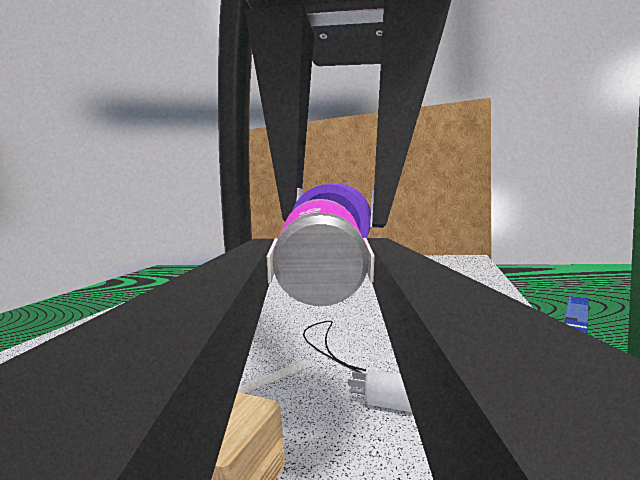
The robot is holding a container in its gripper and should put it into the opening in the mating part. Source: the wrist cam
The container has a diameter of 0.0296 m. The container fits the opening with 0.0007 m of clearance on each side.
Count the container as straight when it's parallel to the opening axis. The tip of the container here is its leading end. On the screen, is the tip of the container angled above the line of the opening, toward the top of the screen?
Yes

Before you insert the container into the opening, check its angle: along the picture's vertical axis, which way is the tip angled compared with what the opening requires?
Up

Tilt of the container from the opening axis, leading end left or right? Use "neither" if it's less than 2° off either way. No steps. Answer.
Left

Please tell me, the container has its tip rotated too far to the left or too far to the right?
Too far to the left.
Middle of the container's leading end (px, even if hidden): (320, 234)
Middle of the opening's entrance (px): (328, 224)
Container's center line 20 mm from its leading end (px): (320, 250)
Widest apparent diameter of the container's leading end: 64 px
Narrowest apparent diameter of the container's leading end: 61 px
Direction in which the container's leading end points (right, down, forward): [-0.02, -0.26, 0.97]
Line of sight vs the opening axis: 14°

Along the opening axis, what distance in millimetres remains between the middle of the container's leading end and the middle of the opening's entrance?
Unclear when looking along the axis: roughly 17 to 35 mm. A side view would settle it.
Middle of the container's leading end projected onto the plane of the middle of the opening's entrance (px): (333, 224)
